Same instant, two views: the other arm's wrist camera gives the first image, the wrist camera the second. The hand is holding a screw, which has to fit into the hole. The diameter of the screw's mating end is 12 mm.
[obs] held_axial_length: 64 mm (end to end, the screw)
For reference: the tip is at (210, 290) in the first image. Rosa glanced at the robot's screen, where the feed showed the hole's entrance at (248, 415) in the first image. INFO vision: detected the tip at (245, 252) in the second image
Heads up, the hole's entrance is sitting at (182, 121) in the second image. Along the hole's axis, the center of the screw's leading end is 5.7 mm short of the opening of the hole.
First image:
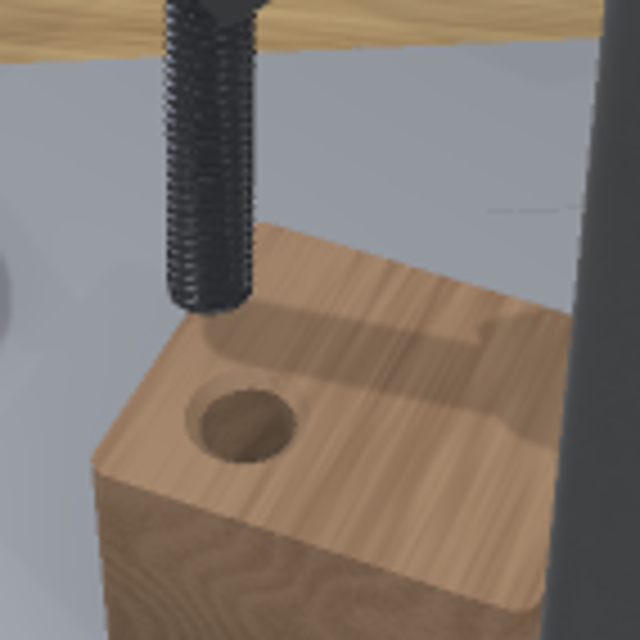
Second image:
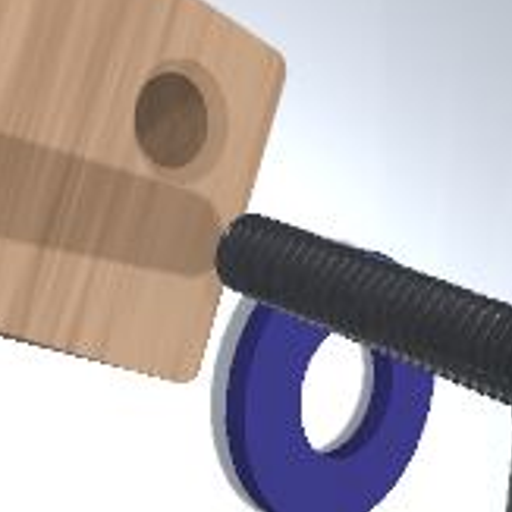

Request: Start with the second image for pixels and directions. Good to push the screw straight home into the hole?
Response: No. Tilt the screw's tail end 8 degrees toward the top of the picture, pivoting on its tip. Shift the screw 16.5 mm toward the top of the picture and 8.6 mm nearer to the camera. Then slide it straight in.
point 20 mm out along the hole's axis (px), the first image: (244, 311)
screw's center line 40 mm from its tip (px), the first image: (210, 45)
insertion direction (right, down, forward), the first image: [-0.07, 0.79, 0.61]
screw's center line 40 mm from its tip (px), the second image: (465, 337)
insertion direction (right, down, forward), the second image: [-0.83, -0.20, 0.52]
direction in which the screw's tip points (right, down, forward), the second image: [-0.80, -0.34, 0.49]
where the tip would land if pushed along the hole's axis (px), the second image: (216, 247)
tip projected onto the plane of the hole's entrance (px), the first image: (211, 319)
